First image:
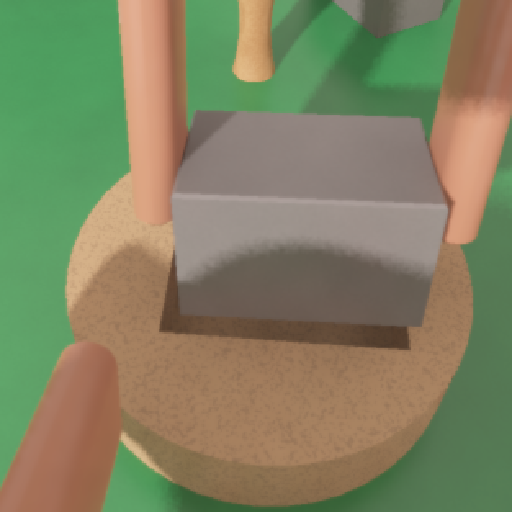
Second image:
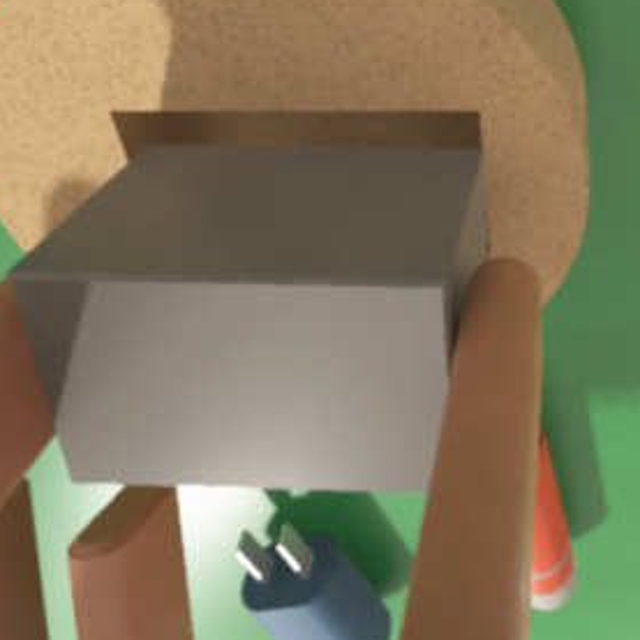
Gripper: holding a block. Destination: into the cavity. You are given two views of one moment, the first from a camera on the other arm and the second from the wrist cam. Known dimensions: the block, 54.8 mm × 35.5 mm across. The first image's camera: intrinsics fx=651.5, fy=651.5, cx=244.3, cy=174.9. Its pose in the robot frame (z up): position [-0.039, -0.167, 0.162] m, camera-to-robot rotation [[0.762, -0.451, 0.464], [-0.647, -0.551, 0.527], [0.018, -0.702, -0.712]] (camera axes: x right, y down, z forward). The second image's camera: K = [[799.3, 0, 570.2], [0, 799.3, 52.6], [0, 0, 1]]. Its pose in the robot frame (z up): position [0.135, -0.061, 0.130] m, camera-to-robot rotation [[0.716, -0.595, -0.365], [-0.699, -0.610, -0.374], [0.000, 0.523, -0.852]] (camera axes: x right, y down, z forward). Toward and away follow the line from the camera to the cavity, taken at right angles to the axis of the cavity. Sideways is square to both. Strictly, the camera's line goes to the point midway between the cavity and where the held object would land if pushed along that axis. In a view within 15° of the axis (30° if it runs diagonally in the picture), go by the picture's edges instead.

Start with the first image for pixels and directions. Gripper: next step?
Swing the block's back end 2° to the right and 10° nearer to the camera, pivoting on its leading end. Shift the block 0.0033 m to the left and 0.0024 m further from the camera. Then guide it straight in.
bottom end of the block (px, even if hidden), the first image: x=299, y=269
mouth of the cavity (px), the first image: x=285, y=271
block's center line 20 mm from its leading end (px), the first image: x=303, y=206
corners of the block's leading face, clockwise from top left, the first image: x=201, y=221, x=398, y=230, x=417, y=326, x=183, y=314
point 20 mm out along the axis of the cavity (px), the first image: x=291, y=221
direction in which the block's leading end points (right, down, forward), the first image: [0.00, 0.82, 0.57]
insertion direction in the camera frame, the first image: [-0.02, 0.70, 0.71]
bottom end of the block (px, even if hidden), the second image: x=328, y=237
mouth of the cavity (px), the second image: x=315, y=205
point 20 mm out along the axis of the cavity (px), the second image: x=279, y=295
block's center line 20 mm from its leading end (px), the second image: x=286, y=315
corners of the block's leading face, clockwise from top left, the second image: x=155, y=146, x=480, y=151, x=487, y=321, x=190, y=315
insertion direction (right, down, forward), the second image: [0.00, -0.52, 0.85]
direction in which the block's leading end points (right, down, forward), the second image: [0.03, -0.36, 0.93]
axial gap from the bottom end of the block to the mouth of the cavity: 0.0050 m
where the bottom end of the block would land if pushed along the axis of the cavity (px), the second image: x=335, y=216
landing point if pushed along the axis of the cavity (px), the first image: x=297, y=281
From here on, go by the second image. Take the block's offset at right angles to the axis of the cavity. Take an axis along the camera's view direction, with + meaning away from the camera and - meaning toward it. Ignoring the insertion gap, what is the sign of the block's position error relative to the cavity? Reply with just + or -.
+
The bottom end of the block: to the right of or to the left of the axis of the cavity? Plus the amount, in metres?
0.0040 m right
